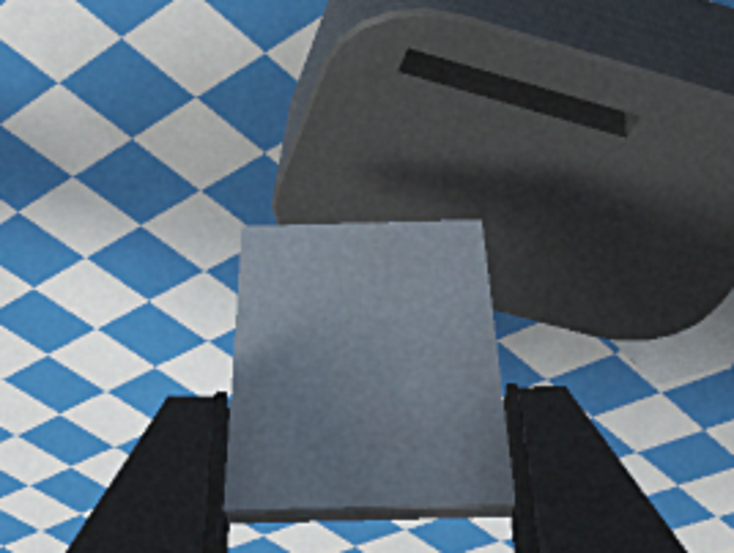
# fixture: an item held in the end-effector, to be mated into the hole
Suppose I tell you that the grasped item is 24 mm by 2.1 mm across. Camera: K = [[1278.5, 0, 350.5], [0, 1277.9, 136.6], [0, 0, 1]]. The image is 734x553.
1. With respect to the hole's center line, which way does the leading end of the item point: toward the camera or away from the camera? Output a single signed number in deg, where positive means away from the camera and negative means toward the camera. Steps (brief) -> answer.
If it were straight, the item would be seen about 50° from end-on
It's seen about 48° from end-on
Its back end leans 50 - 48 = 2° toward the camera, so its leading end points away from the camera
So: 2

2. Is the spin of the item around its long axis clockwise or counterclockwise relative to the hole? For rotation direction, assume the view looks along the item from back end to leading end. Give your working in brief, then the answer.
Across its leading end, its midline runs from (242, 232) to (481, 225)
Matched to the hole, that would run from (245, 206) to (473, 250)
So it's rolled about 18° counterclockwise
So: counterclockwise

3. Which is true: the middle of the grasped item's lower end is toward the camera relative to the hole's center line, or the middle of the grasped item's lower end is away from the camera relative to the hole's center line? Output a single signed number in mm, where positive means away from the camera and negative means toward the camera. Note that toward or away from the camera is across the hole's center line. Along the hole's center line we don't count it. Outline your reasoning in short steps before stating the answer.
Leading end at (361, 228), hole at (519, 94)
Gap along the axis ≈ 12.9 mm
Pushed straight in, it lands at (373, 138)
Its miss has a component of 54.2 px away from the camera
Scale that way ≈ 6.8 px/mm
Offset = 54.2 / 6.8 = 8.0 mm
So: 8.0

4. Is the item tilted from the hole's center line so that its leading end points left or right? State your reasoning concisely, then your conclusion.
Leading end at (361, 228)
30 mm back along its center line: (369, 493)
If it were straight, that would be at (328, 498)
The difference has a component of 40.5 px right
At about 11.88 px/mm, that's 40.5 / 11.88 = 3.4 mm
Its back end leans asin(3.4 / 30) = 7° that way, so its leading end points left
So: left
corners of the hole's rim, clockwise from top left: (408, 47), (641, 116), (626, 138), (397, 71)
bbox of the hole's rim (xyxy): [397, 47, 641, 138]
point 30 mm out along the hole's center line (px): (517, 332)
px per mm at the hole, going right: 9.8
